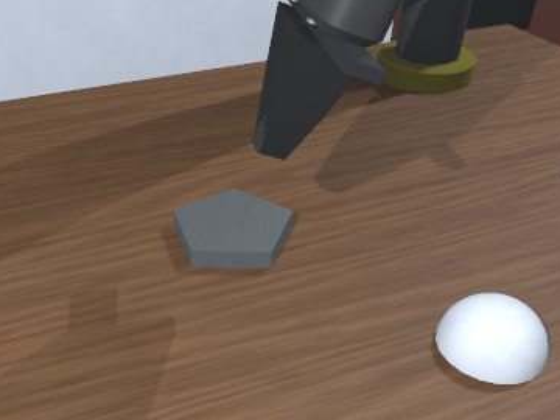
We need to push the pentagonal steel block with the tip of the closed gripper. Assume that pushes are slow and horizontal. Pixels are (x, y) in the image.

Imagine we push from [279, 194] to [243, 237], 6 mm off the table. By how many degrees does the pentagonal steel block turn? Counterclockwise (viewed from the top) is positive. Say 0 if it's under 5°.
-32
